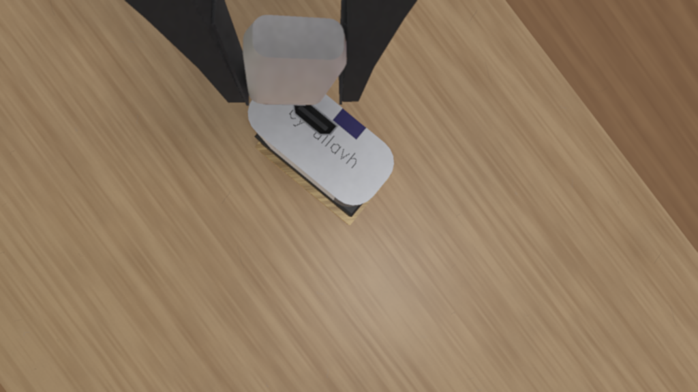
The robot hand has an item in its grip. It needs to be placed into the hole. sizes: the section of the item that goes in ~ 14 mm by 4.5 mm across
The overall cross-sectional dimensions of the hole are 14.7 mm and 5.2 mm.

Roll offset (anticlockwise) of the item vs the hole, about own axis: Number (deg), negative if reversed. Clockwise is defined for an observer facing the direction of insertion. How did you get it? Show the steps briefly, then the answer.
Across its bottom, its midline runs from (254, 94) to (313, 96)
Matched to the hole, that would run from (261, 75) to (306, 115)
So it's rolled about 41° anticlockwise
So: 41

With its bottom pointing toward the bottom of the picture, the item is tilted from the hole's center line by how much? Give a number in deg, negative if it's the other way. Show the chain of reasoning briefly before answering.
Bottom at (284, 95)
30 mm back along its center line: (292, 61)
If it were straight, that would be at (267, 50)
The difference has a component of 10.7 px toward the bottom of the picture
At about 5.7 px/mm, that's 10.7 / 5.7 = 1.9 mm
Its back end leans asin(1.9 / 30) = 4° that way, so its bottom points toward the top of the picture
So: -4

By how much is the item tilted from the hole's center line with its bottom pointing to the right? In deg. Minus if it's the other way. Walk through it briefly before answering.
Bottom at (284, 95)
30 mm back along its center line: (292, 61)
If it were straight, that would be at (267, 50)
The difference has a component of 25.6 px to the right
At about 5.83 px/mm, that's 25.6 / 5.83 = 4.4 mm
Its back end leans asin(4.4 / 30) = 8° that way, so its bottom points to the left
So: -8

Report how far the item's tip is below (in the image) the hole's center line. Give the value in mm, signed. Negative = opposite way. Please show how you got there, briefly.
Bottom at (284, 95), hole at (313, 117)
Gap along the axis ≈ 33.2 mm
Pushed straight in, it lands at (294, 123)
Its miss has a component of 6.5 px toward the bottom of the picture
Scale that way ≈ 3.18 px/mm
Offset = 6.5 / 3.18 = 2.0 mm
So: 2.0

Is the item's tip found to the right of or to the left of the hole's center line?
Left

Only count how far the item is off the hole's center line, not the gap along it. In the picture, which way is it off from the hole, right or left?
left

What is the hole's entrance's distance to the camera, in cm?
14.4 cm
